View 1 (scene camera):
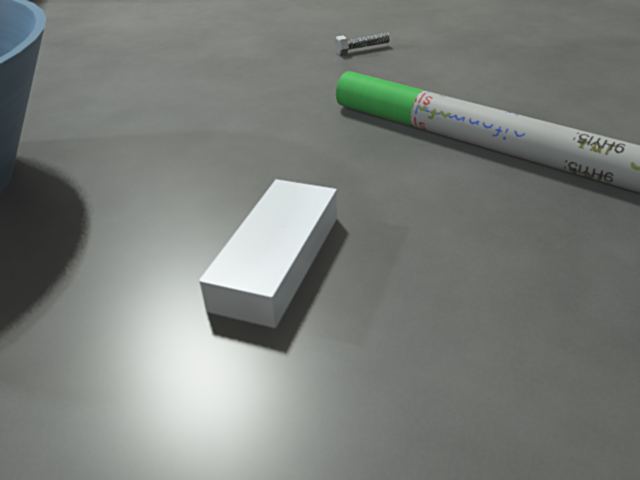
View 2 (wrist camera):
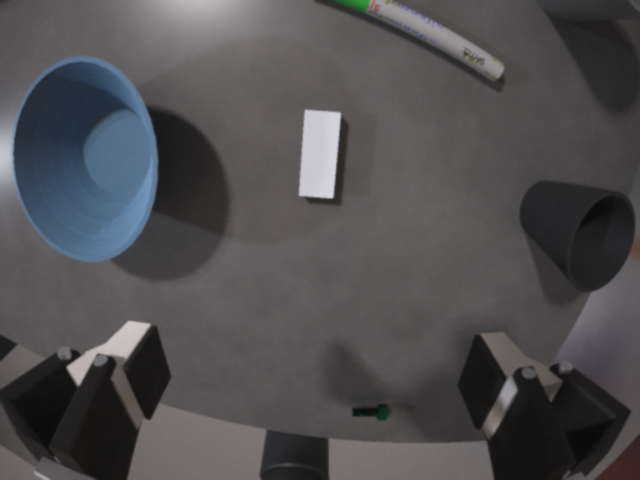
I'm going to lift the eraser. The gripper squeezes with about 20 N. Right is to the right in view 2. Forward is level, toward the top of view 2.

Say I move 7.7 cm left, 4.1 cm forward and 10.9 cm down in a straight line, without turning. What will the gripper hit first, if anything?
Nothing
